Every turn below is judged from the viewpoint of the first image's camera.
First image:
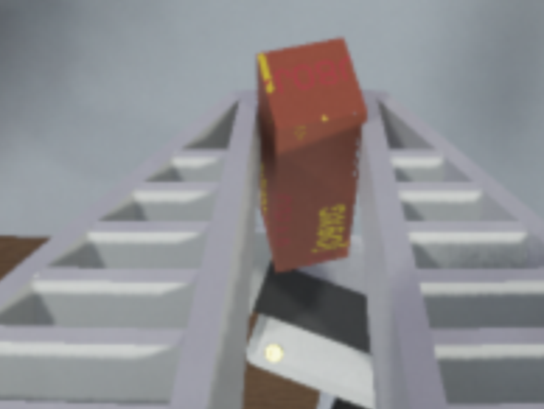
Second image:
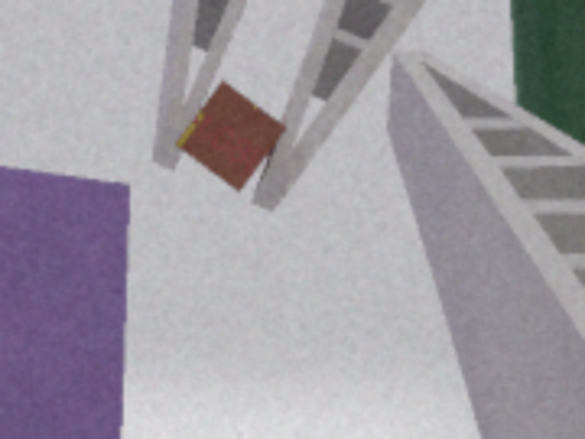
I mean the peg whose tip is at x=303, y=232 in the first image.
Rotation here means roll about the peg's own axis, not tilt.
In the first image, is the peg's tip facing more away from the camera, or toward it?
Away
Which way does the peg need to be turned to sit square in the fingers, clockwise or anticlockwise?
Clockwise
